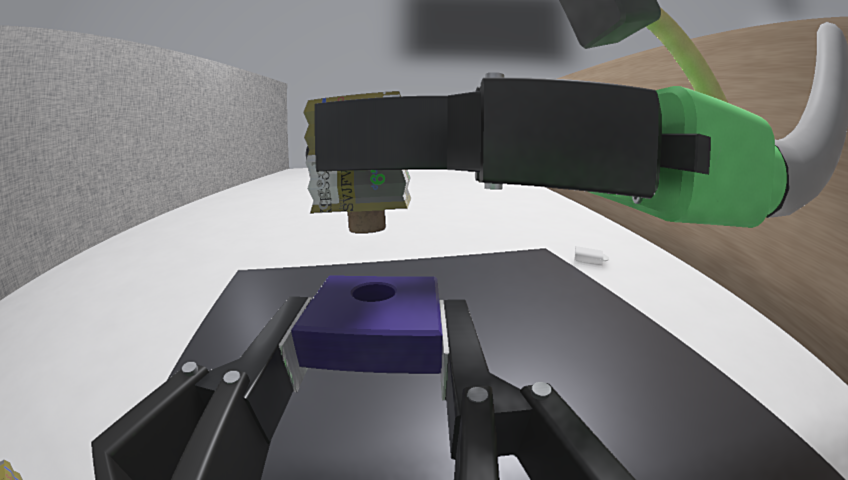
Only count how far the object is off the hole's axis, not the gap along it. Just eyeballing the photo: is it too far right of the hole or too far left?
It's too far left.

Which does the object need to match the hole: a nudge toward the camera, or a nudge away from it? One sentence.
It needs a nudge toward the camera.

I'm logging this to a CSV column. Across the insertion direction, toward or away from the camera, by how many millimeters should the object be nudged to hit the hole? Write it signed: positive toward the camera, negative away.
6

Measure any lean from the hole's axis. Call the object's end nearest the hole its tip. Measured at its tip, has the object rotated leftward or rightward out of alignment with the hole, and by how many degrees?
Rightward, 1.6°

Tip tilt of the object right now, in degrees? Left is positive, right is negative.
-1.6°

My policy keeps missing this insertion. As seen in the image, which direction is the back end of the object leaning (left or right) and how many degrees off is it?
Left, 1.6 degrees
